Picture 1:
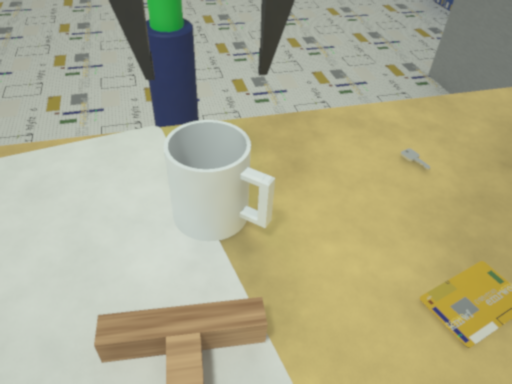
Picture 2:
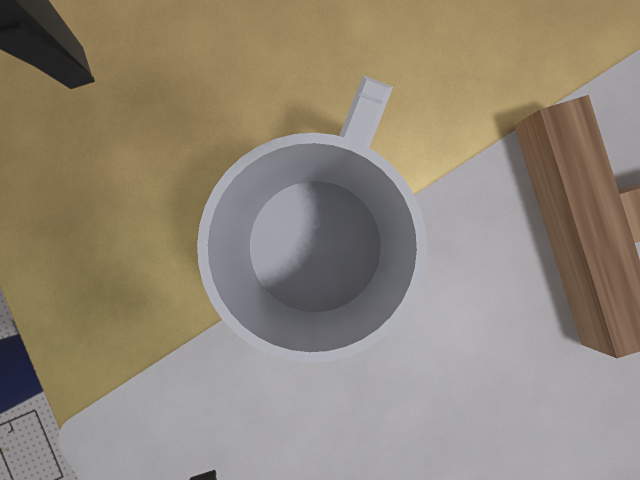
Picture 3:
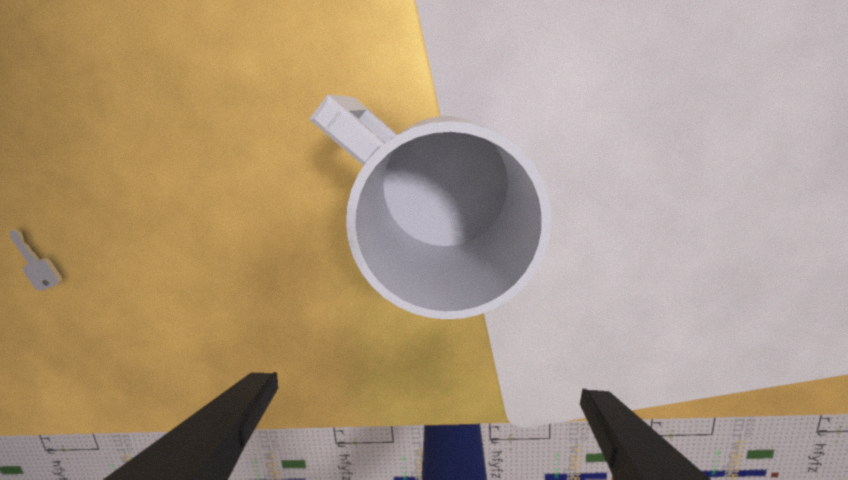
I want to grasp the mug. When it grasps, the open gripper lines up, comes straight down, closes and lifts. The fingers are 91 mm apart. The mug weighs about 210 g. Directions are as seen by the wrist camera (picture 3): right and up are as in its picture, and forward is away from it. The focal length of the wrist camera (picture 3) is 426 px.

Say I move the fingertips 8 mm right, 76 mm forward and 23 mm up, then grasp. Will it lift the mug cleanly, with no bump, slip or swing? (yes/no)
no
